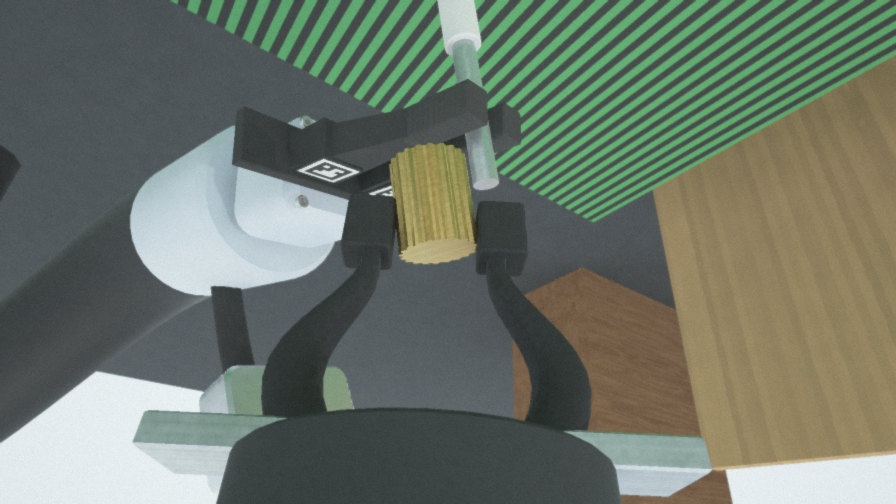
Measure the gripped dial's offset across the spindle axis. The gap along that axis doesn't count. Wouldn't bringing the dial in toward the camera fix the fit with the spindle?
No
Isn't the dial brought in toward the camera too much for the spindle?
Yes
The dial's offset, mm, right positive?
-15 mm
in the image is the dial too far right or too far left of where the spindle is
too far left
